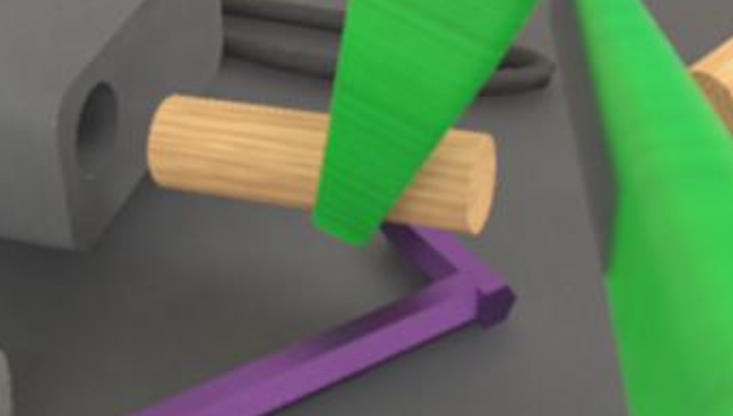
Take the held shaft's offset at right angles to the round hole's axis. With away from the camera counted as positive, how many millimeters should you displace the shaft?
-4.8 mm

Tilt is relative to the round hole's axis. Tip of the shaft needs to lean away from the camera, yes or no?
No

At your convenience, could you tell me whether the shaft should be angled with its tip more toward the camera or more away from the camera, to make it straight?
Toward

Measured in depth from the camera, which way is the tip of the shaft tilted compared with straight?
Away from the camera
